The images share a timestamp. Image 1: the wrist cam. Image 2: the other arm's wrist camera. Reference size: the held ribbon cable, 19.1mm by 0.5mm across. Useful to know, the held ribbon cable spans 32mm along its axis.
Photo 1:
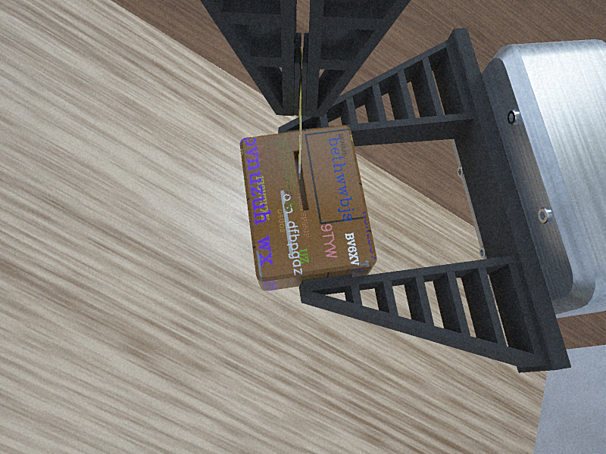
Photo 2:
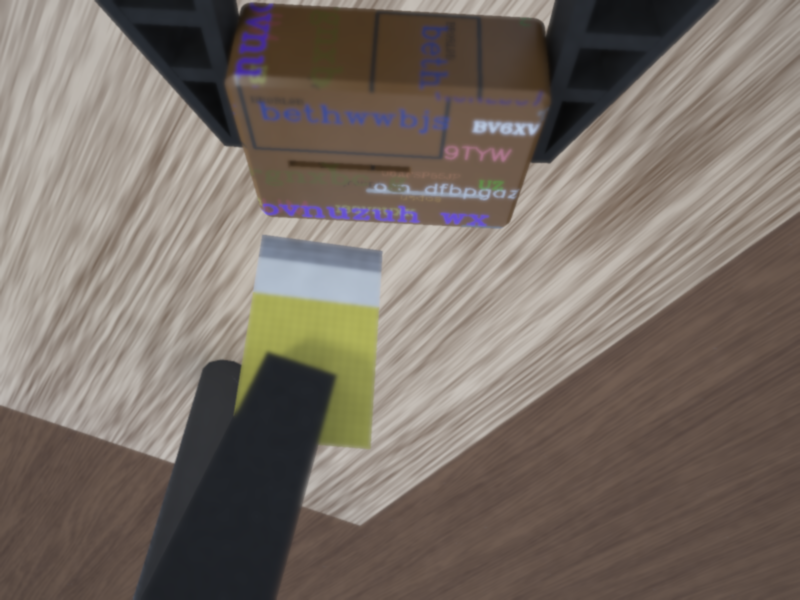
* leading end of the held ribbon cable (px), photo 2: [323, 243]
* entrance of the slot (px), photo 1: [300, 179]

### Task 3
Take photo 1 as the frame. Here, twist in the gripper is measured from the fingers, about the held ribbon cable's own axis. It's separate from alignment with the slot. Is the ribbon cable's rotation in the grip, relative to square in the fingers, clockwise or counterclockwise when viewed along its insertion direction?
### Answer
Counterclockwise

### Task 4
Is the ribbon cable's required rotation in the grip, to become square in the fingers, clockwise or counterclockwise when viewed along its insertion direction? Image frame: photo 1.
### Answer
Clockwise
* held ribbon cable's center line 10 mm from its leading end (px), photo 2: [317, 300]
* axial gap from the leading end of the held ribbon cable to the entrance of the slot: 15.2 mm
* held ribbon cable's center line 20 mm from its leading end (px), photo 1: [300, 111]
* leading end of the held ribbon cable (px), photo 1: [300, 148]

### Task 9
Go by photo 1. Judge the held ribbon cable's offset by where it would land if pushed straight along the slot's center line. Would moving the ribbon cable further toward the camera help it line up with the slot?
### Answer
Yes

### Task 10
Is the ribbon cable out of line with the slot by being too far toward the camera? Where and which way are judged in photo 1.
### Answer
No
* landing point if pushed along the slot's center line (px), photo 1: [299, 170]

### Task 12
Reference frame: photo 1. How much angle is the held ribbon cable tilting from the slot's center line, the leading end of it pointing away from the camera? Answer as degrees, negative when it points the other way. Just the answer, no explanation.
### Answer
0
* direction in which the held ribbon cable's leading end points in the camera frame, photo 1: [-0.01, 0.31, 0.95]
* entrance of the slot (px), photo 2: [349, 167]
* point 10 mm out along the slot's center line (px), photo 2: [345, 217]
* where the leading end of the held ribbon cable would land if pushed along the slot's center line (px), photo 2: [331, 166]
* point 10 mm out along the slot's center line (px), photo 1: [301, 166]

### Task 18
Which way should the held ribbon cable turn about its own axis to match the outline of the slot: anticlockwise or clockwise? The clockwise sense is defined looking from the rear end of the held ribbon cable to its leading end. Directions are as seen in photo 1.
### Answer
anticlockwise

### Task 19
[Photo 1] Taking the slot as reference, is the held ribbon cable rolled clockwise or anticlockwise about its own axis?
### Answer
clockwise
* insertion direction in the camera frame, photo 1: [-0.01, 0.31, 0.95]

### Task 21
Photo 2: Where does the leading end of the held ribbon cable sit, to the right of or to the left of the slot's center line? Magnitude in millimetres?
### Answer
left, 3.1 mm

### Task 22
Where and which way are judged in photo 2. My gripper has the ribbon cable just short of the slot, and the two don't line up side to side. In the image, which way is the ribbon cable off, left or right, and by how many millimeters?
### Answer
Left, 3.1 mm
